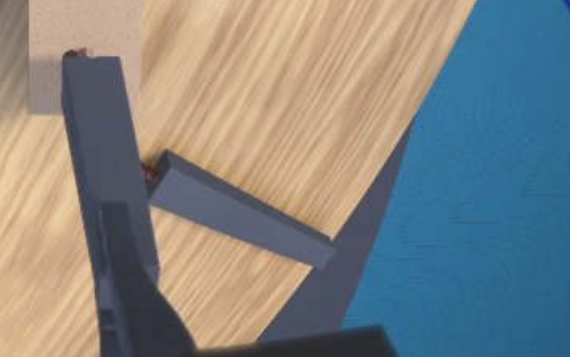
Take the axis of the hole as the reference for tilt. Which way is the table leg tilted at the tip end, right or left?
Left
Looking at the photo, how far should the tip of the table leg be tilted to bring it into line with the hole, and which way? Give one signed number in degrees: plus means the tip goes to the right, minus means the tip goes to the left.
6°
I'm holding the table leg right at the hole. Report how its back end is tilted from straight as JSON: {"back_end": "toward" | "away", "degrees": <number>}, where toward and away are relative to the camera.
{"back_end": "away", "degrees": 8}
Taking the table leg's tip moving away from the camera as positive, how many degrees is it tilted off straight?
-8°
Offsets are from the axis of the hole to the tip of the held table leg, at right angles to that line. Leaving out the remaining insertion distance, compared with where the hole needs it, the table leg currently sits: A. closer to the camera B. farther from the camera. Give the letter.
A
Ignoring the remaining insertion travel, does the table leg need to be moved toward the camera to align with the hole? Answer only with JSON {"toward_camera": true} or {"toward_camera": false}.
{"toward_camera": false}
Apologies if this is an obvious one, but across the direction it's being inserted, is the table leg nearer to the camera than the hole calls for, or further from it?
nearer
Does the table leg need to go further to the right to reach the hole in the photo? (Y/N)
N
